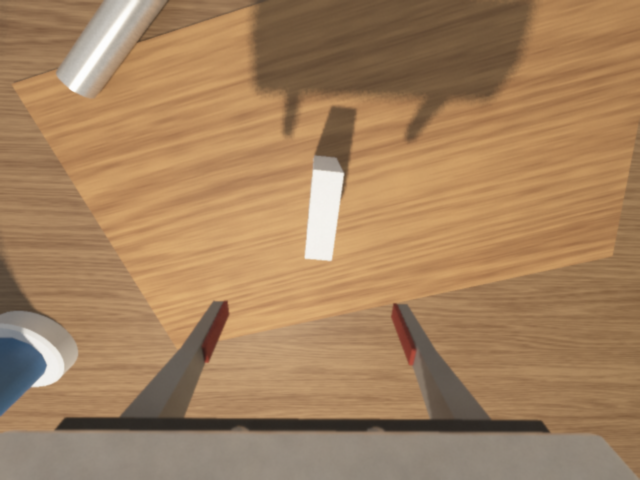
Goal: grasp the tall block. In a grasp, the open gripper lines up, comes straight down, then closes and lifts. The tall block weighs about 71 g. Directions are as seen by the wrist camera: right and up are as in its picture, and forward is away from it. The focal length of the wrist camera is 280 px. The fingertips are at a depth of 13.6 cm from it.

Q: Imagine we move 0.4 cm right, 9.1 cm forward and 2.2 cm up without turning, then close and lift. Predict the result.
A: The fingers miss it, and close on air.

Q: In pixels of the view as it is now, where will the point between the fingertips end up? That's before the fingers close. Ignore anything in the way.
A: [319, 253]

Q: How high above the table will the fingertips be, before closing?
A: 4.0 cm

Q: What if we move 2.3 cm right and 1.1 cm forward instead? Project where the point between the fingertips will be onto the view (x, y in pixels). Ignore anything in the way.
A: [355, 303]

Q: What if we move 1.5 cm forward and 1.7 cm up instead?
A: [311, 270]
